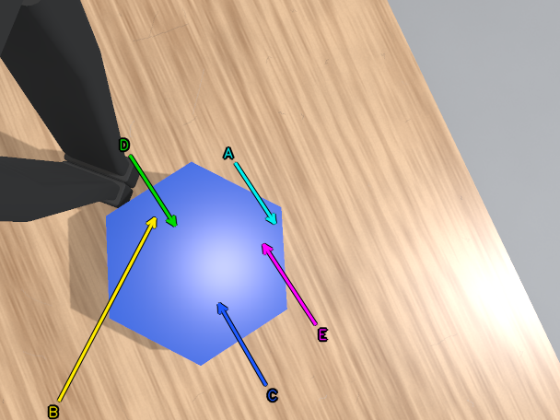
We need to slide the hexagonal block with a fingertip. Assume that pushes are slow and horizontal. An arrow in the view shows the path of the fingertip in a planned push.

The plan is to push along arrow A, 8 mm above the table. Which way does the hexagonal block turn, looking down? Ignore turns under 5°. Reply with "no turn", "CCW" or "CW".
CW
